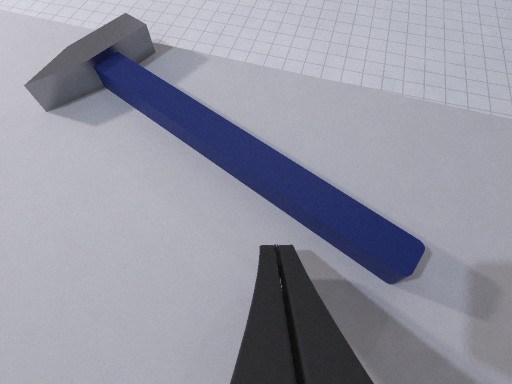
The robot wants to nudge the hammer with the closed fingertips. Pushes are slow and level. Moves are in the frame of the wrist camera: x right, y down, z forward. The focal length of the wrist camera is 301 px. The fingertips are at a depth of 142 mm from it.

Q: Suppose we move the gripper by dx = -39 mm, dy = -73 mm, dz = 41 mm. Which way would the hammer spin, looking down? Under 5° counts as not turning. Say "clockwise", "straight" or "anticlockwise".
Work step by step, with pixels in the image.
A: The push goes from (276, 251) to (207, 117).
In the image, it goes mostly up.
The center of mass is at (118, 68).
The push's line passes right of the center of mass.
Pushing up, right of the center of mass, turns it counterclockwise.
Answer: anticlockwise

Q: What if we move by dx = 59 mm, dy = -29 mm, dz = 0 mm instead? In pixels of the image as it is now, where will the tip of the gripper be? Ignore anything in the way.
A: (401, 189)
